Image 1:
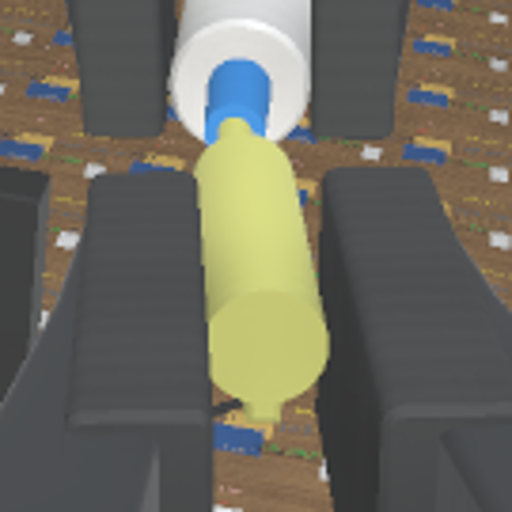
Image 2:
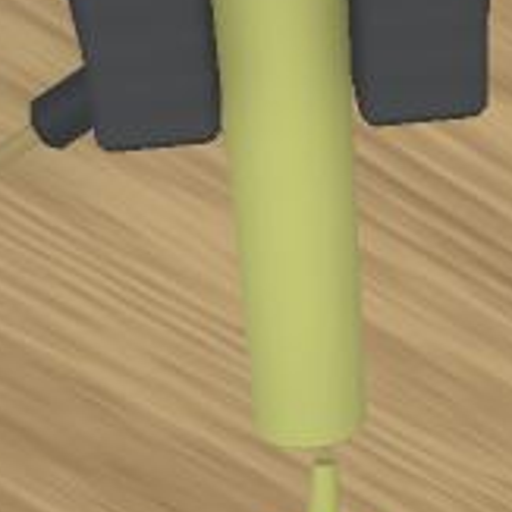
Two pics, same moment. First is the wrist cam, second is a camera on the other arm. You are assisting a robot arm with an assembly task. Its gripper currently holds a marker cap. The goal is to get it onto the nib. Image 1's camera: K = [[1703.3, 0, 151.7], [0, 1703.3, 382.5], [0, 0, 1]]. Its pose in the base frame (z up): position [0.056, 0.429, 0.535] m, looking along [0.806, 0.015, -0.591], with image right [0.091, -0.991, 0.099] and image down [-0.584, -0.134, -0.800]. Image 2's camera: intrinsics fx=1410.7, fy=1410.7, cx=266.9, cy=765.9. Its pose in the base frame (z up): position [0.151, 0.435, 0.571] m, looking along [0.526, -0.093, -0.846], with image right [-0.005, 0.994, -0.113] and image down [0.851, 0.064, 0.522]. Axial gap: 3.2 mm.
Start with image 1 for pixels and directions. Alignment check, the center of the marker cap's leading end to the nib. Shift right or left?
Left
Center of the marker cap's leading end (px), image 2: (310, 424)
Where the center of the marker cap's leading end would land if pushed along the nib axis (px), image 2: (309, 462)
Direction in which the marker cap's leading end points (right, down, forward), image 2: [0.09, 0.75, 0.65]
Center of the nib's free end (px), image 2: (324, 462)
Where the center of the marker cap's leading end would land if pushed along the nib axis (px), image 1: (244, 165)

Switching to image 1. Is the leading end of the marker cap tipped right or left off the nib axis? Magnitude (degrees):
Left, 4 degrees

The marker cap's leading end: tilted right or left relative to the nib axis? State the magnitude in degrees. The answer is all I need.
Left, 4 degrees

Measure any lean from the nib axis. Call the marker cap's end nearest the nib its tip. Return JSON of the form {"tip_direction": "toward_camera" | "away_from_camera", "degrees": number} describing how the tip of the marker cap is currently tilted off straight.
{"tip_direction": "away_from_camera", "degrees": 5}

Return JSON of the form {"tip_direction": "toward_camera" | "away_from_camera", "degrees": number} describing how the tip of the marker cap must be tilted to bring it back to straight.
{"tip_direction": "toward_camera", "degrees": 5}
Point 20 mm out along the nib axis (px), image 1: (219, 271)
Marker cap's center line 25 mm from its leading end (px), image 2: (286, 84)
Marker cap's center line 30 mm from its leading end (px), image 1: (262, 326)
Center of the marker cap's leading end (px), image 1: (243, 180)
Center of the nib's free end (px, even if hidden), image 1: (231, 165)
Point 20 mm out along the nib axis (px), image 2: (330, 200)
